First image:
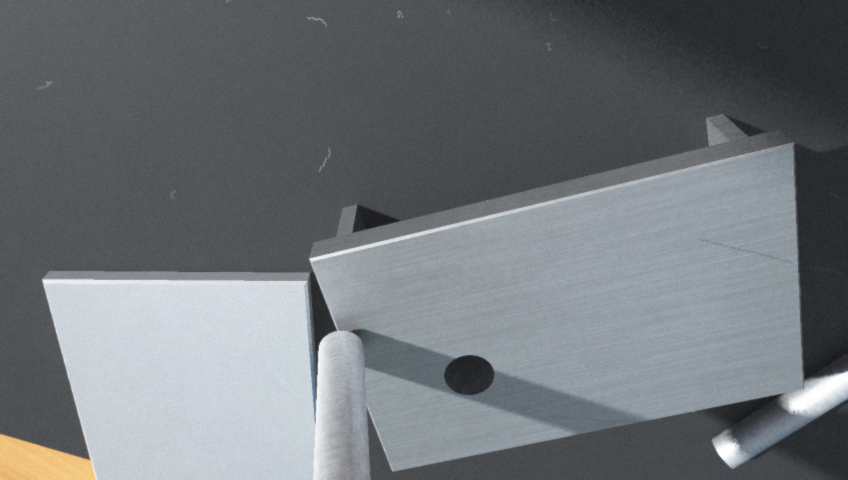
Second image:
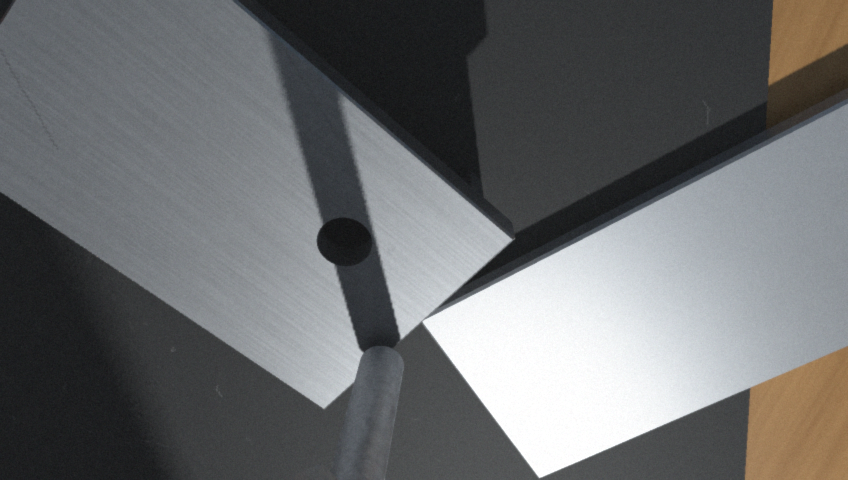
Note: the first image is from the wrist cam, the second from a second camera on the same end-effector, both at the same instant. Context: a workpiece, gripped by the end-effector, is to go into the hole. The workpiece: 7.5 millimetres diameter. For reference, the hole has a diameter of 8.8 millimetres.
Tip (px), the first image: (341,349)
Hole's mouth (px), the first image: (469,375)
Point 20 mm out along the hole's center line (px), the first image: (476,458)
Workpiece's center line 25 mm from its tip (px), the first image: (341,455)
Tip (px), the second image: (381,364)
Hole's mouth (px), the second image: (344,242)
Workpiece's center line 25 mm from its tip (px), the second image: (359,464)
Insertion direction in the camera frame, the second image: [0.01, -0.48, 0.88]
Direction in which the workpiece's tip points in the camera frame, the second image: [0.07, -0.41, 0.91]
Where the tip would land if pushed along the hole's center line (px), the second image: (382,355)
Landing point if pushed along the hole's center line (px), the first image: (342,341)
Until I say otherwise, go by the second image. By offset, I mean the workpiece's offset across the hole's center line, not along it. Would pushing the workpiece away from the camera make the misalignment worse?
Yes
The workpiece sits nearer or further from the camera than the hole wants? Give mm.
Further, 21 mm.
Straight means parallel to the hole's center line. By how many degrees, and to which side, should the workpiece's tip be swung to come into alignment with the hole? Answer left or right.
4 degrees, left
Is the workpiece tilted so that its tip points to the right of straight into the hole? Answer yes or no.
yes
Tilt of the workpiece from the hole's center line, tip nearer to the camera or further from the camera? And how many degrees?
Further, 4 deg
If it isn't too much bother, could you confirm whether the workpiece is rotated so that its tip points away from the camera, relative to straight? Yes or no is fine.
Yes
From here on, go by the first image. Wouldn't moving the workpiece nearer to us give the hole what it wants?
No
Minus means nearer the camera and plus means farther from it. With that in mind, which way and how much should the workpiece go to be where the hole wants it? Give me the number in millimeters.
+7 mm
